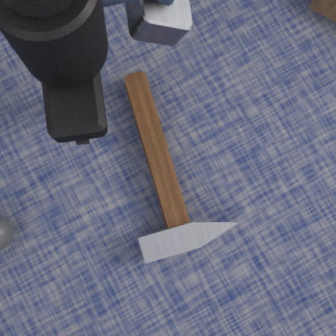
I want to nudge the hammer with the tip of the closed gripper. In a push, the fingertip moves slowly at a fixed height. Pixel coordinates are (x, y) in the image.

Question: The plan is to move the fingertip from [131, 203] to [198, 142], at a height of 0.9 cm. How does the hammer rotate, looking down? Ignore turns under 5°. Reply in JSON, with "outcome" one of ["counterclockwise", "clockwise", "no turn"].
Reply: {"outcome": "clockwise"}
